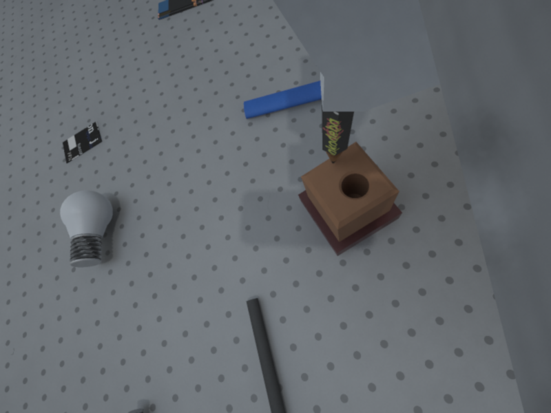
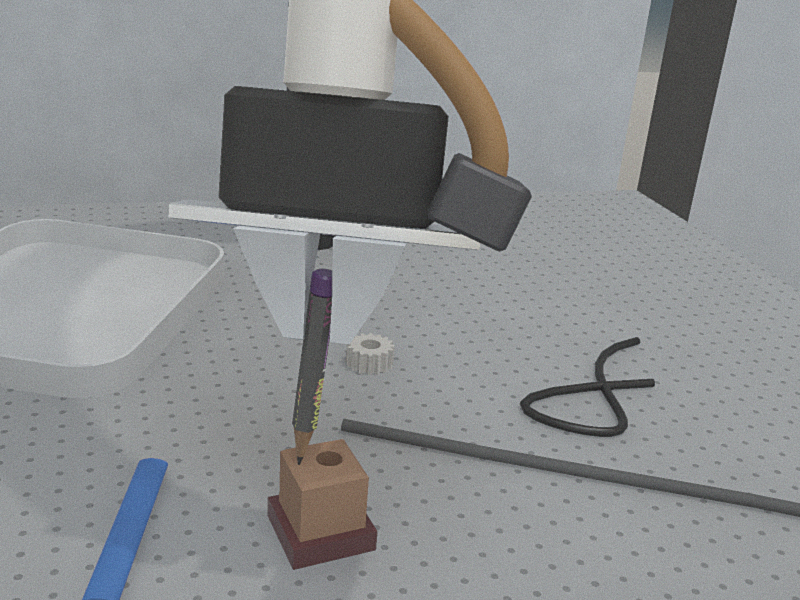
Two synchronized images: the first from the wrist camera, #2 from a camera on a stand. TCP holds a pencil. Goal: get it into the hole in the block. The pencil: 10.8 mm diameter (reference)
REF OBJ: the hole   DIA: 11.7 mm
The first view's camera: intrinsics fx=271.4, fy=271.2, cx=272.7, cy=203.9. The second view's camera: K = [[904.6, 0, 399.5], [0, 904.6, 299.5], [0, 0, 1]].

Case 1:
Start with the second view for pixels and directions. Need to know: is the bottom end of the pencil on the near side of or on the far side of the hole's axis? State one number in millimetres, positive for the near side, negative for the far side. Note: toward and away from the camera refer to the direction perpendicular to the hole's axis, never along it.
6.5
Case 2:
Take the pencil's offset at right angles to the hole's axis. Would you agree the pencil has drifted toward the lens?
Yes
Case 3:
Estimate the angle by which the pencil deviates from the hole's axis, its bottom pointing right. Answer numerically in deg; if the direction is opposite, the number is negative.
-5.0
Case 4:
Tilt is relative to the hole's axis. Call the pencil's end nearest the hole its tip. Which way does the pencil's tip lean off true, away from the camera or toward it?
Toward
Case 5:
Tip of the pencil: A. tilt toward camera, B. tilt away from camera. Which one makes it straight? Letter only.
B
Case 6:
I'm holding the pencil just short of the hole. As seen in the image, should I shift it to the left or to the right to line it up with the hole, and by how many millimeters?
To the right, 13.0 mm
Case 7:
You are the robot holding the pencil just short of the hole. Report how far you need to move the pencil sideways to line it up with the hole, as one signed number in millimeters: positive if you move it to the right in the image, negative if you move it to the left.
+13.0 mm
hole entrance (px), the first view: [355, 184]
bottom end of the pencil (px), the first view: [333, 162]
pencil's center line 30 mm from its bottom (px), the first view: [335, 128]
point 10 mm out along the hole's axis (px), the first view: [355, 175]
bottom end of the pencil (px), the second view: [299, 464]
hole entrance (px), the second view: [329, 456]
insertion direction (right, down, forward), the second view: [-0.08, 0.90, 0.42]
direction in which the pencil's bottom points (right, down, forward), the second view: [-0.16, 0.92, 0.36]
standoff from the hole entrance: 0.2 mm
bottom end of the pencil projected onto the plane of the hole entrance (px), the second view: [299, 464]
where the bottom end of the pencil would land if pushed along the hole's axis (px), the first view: [333, 162]
